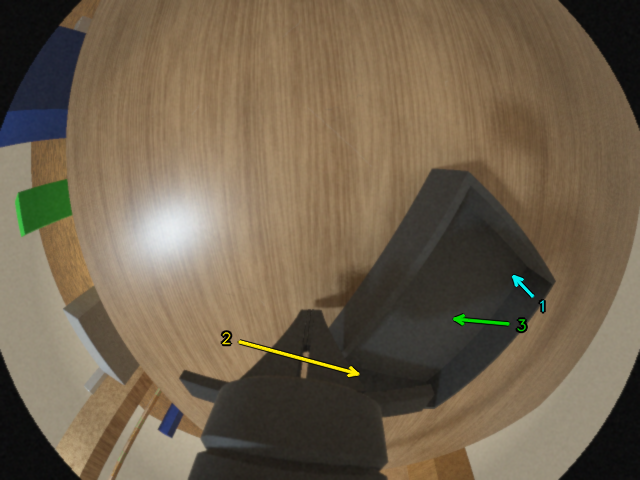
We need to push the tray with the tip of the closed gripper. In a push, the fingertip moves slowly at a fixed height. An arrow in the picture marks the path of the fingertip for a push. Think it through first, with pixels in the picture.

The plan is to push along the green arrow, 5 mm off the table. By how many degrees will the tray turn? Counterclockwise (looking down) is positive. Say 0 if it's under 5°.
Center of mass: [441, 322]
Path: [508, 323] to [455, 319]
The line of the push goes through the center of mass.
That leaves almost no lever to turn it.
Answer: 0
